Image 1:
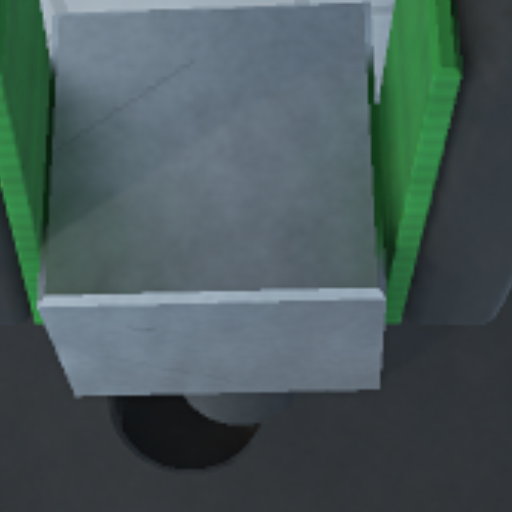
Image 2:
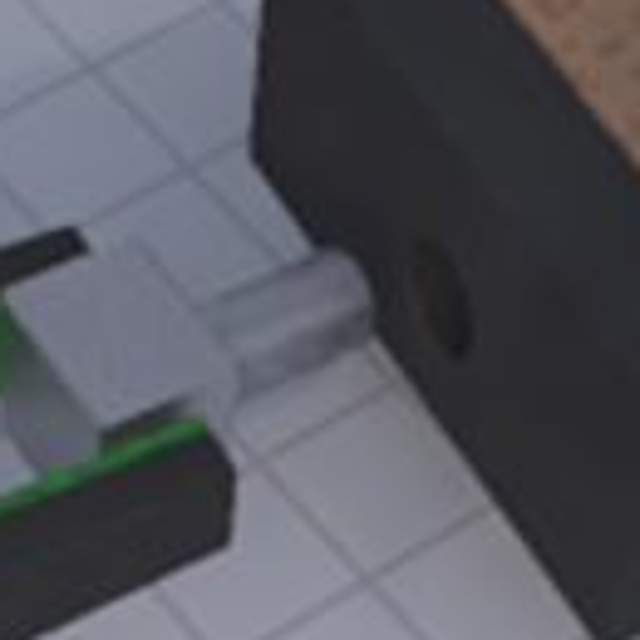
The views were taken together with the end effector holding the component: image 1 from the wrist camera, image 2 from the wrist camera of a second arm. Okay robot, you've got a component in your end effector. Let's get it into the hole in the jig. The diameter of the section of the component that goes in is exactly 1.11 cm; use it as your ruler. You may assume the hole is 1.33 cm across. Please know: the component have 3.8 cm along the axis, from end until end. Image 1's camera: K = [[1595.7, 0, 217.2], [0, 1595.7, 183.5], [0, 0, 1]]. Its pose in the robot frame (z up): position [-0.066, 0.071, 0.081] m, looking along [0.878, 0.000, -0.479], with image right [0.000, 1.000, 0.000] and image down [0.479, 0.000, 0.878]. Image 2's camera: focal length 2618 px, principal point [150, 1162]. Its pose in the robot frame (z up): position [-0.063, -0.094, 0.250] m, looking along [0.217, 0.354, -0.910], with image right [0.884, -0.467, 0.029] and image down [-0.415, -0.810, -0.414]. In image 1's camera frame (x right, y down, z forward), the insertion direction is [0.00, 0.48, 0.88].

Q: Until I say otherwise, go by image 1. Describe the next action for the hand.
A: Tilt the component's rear end 4° right, pivoting on its tip. Move the component 4.4 mm left. Then guide it straight in.
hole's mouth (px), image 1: [190, 394]
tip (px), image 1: [241, 360]
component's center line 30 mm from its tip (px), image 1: [218, 200]
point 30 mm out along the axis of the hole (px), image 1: [183, 241]
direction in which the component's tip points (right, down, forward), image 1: [0.06, 0.45, 0.89]
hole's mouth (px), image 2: [437, 300]
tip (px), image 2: [346, 298]
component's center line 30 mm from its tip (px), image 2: [110, 400]
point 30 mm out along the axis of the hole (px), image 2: [196, 396]
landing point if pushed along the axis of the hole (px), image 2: [418, 269]
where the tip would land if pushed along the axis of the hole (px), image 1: [240, 400]
